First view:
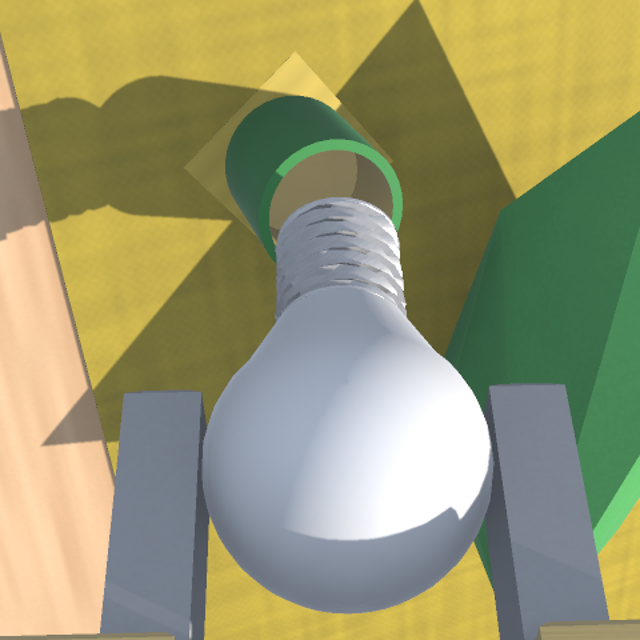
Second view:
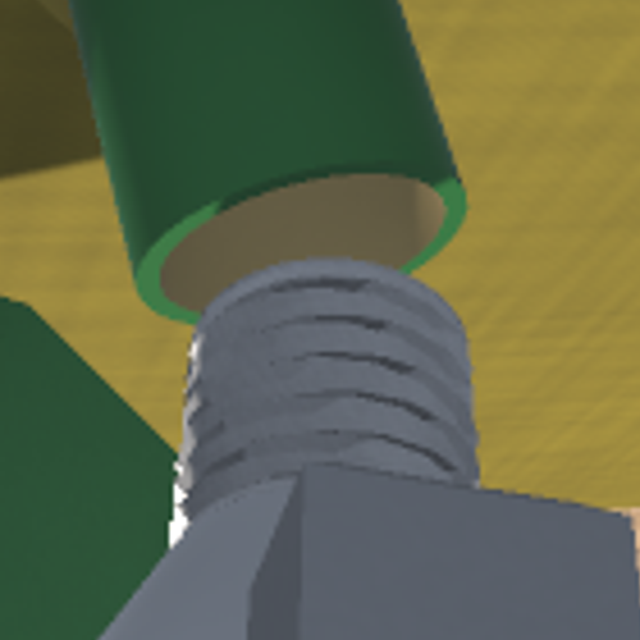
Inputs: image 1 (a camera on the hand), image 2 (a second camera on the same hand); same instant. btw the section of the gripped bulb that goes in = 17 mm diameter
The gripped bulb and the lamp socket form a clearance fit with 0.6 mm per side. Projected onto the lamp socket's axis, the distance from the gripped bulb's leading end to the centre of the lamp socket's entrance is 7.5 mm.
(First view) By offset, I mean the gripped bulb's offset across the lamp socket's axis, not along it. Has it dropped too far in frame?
Yes
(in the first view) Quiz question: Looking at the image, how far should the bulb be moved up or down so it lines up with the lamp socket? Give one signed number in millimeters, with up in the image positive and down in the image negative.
+0.9 mm
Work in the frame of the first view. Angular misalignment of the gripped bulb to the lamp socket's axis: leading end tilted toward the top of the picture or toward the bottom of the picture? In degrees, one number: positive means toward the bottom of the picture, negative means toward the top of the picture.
-21
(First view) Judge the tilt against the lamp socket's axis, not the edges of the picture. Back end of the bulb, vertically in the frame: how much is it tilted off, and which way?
21°, down
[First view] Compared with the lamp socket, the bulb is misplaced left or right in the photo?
Left
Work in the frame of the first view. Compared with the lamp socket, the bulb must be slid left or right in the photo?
Right
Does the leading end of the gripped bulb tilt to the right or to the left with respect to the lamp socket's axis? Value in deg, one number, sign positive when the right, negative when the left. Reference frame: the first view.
14
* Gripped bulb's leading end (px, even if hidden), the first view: (337, 241)
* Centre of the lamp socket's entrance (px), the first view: (331, 214)
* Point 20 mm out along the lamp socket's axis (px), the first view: (376, 269)
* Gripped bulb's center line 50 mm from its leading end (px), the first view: (351, 562)
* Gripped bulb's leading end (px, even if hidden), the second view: (329, 350)
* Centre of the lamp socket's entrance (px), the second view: (303, 249)
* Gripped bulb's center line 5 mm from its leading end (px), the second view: (328, 414)
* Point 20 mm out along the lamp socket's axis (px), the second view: (393, 552)
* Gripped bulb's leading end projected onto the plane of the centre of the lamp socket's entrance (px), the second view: (297, 239)
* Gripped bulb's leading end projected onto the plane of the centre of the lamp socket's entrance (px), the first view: (322, 221)
